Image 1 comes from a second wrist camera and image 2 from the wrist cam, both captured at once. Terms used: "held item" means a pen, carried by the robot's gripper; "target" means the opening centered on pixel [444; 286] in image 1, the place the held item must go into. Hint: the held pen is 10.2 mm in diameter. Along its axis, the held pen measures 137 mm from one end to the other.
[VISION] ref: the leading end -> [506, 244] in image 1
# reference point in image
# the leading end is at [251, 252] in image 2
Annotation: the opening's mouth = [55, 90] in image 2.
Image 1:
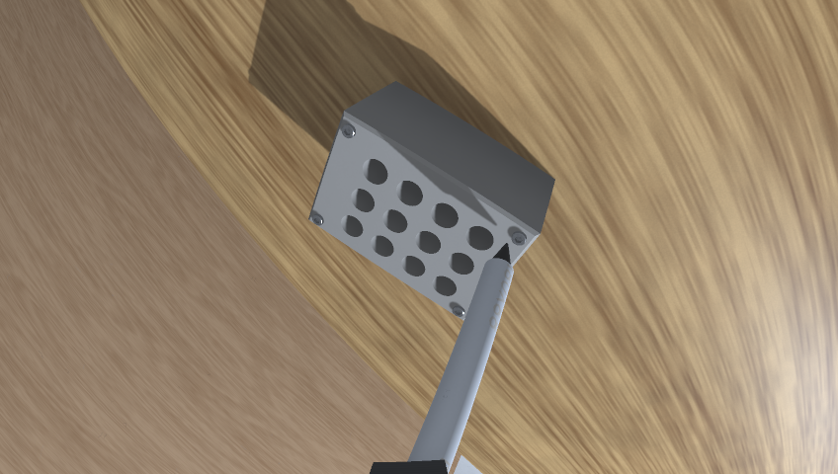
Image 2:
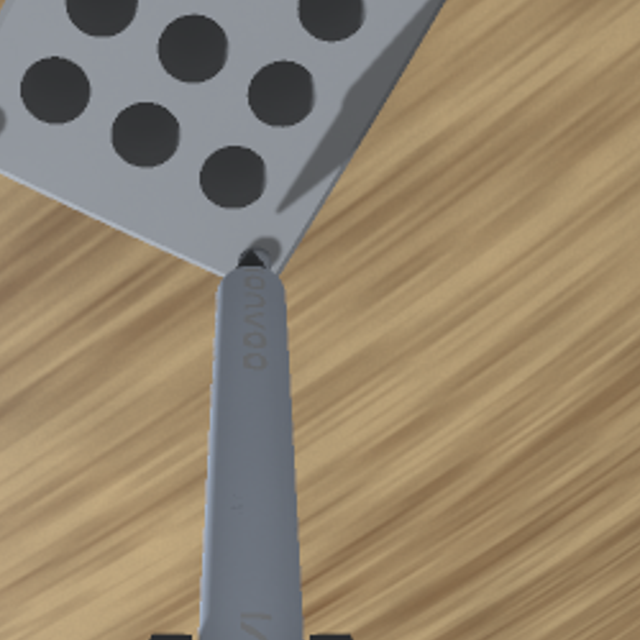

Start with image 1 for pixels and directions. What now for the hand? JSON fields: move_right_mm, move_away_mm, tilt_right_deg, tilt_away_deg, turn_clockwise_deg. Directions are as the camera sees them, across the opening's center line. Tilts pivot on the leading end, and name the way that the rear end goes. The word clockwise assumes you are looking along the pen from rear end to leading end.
{"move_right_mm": -14.8, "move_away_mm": 37.3, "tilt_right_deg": -4, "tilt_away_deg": -4, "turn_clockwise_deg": 0}
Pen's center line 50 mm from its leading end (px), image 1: [469, 356]
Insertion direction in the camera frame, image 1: [0.39, -0.53, 0.75]
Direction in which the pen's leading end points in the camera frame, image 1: [0.36, -0.61, 0.70]
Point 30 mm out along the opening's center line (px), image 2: [38, 162]
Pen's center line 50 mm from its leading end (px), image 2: [251, 445]
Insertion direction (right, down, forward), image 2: [-0.09, -0.27, 0.96]
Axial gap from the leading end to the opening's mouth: 4.1 mm
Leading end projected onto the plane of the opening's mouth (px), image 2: [248, 241]
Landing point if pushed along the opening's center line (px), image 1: [509, 237]
